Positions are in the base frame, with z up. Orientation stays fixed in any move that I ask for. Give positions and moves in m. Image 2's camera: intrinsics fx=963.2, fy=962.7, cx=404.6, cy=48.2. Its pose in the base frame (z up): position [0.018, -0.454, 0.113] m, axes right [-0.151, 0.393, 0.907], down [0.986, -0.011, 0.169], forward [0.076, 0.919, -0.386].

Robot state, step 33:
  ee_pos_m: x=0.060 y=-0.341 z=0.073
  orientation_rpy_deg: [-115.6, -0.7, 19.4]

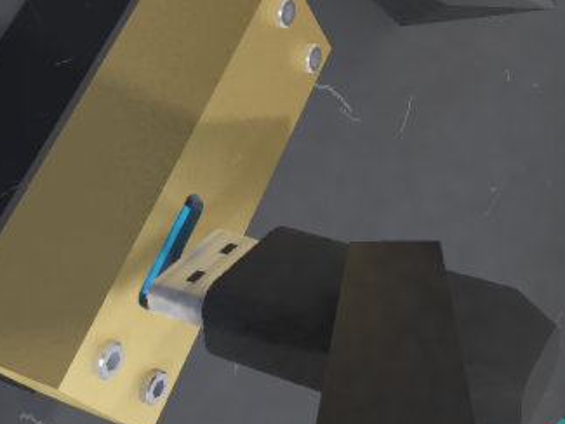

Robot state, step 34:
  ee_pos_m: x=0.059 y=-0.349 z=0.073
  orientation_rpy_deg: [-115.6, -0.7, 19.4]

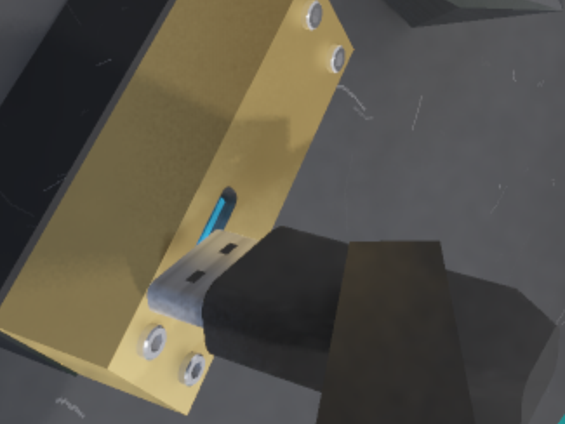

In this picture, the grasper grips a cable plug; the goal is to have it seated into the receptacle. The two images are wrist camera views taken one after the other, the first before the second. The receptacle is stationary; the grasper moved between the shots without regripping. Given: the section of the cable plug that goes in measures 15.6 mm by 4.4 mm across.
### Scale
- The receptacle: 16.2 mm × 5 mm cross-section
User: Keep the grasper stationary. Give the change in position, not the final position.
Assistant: x=0.000 y=0.000 z=0.000
